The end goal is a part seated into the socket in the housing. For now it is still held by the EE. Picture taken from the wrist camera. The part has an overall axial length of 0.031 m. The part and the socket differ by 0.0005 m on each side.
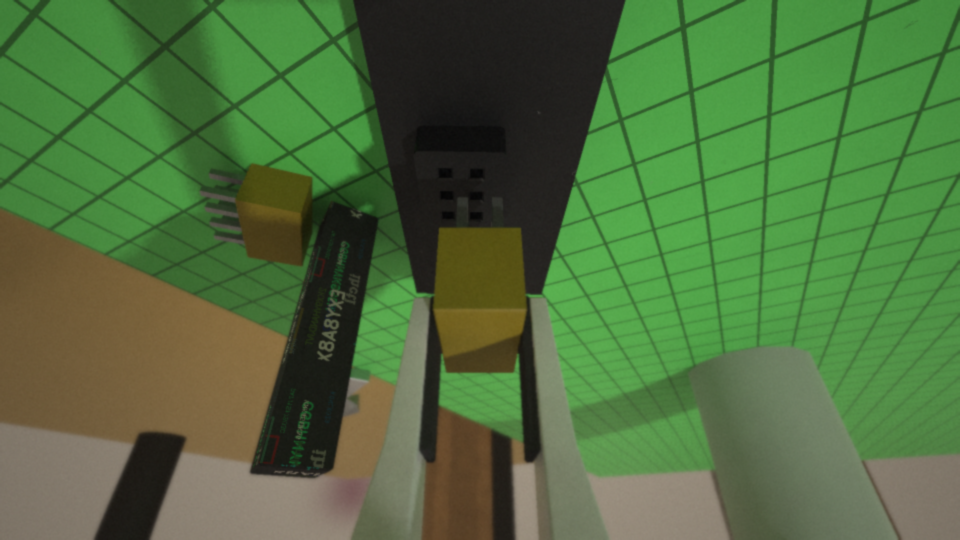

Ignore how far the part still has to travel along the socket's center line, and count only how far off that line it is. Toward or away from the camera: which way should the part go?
Away from the camera

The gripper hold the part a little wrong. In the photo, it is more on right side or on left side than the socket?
Right side
